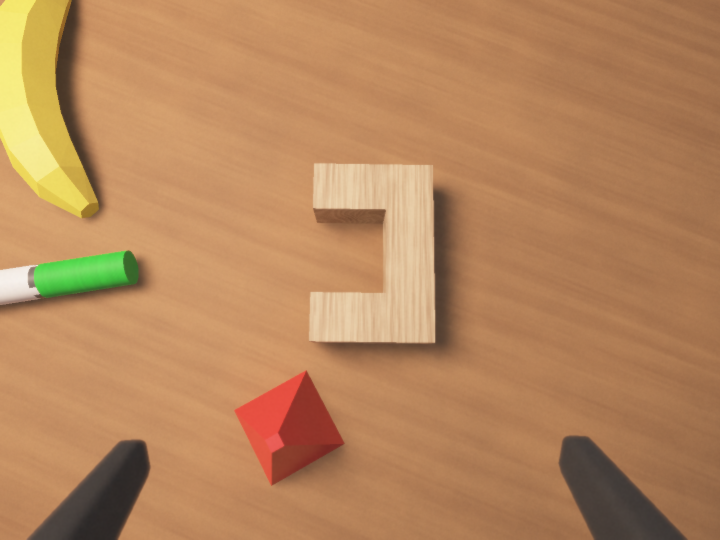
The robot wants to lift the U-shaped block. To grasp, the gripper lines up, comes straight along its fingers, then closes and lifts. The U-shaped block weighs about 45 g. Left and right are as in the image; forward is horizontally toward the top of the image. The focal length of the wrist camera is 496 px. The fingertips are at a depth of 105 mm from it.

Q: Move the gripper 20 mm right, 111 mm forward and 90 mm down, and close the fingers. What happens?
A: The fingers miss it, and close on air.

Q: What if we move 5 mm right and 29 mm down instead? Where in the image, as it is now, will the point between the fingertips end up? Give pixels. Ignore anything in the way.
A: (373, 432)

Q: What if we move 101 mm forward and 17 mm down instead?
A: (355, 63)

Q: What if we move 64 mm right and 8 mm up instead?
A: (681, 461)

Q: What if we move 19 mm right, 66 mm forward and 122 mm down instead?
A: (395, 258)
